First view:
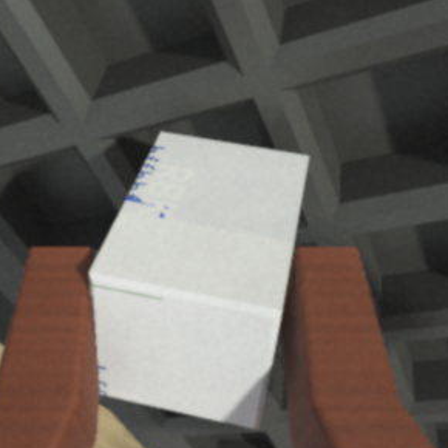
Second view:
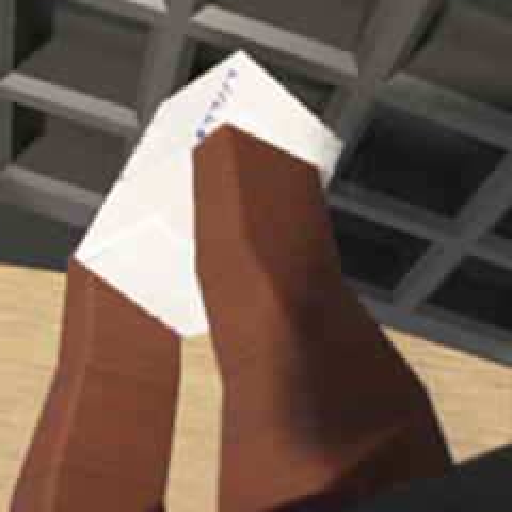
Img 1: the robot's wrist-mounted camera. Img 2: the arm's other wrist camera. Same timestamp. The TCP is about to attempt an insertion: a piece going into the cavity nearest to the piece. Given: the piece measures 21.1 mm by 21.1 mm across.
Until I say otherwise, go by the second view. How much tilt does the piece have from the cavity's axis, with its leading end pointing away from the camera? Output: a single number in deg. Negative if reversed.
0

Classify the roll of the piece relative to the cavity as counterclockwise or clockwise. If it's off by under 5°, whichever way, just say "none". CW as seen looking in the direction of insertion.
Clockwise

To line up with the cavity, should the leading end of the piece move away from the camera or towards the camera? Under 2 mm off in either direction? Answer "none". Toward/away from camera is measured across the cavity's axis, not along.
Away

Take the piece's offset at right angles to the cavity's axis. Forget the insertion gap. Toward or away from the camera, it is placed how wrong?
Too much toward the camera

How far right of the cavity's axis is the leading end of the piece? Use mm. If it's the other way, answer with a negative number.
1

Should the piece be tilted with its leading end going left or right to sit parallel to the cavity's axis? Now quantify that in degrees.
8° left

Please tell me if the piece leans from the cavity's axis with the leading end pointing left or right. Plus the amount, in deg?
8° right

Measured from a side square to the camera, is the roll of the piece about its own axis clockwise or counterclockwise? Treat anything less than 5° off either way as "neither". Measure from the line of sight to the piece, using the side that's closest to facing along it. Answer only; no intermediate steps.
Clockwise
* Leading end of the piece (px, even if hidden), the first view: (228, 201)
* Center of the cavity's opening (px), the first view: (204, 184)
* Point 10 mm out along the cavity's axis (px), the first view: (193, 229)
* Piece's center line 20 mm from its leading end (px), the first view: (199, 291)
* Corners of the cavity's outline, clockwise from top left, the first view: (111, 146), (245, 111), (293, 220), (171, 243)
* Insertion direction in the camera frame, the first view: [0.18, -0.71, 0.68]
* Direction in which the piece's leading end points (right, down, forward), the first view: [0.23, -0.61, 0.75]
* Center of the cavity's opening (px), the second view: (248, 114)
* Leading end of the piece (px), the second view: (250, 120)
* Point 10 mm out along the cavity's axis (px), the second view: (234, 162)
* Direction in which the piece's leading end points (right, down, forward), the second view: [0.39, -0.78, 0.48]
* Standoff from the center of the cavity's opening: 5 mm
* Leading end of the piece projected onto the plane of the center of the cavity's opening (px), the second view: (257, 97)
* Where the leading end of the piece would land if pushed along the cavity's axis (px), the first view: (232, 179)
